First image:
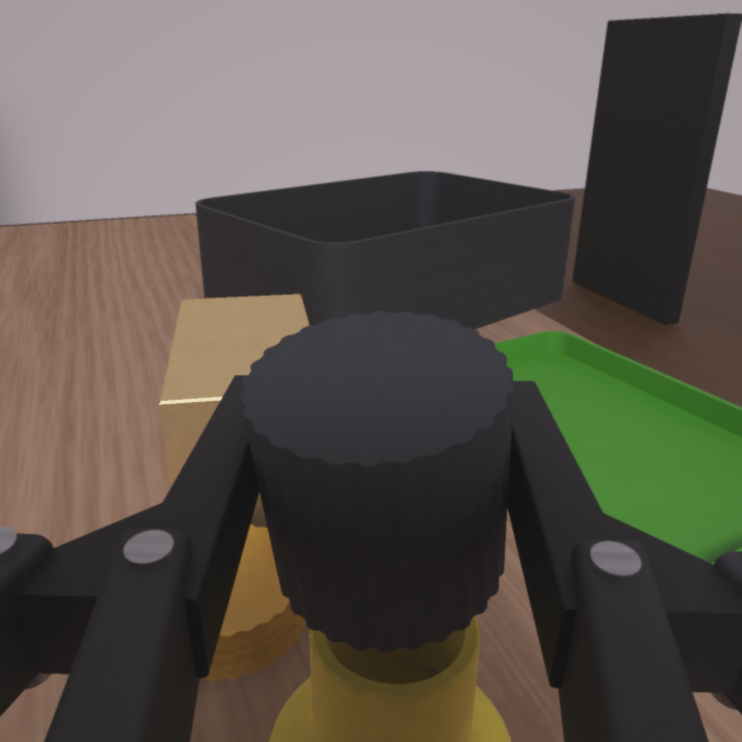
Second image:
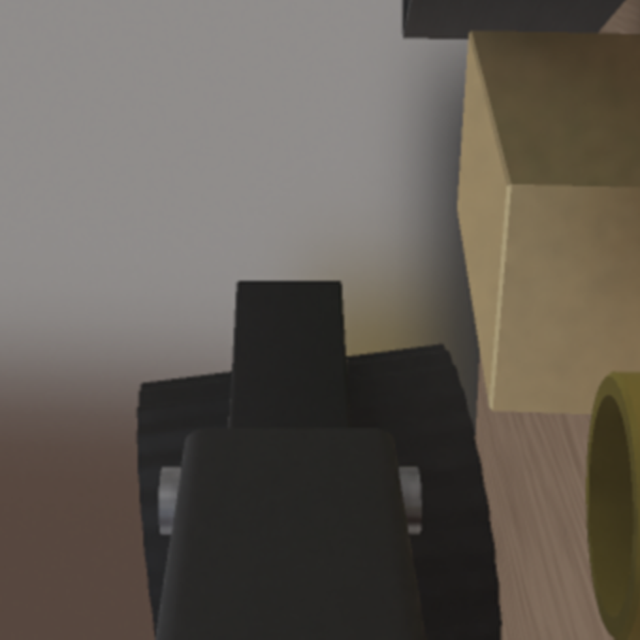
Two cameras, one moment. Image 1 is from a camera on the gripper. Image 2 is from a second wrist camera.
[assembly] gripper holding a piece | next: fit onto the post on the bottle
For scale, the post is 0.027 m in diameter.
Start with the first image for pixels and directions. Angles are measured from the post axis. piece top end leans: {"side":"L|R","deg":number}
{"side":"L","deg":4}
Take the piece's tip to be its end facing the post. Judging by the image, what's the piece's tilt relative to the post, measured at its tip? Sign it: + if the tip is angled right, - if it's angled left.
4°
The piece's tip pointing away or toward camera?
away
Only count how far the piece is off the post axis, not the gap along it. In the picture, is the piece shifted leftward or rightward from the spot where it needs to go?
It's shifted leftward.
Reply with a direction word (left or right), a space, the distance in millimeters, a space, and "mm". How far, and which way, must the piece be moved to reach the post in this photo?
right 1.1 mm
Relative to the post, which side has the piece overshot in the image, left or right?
Left
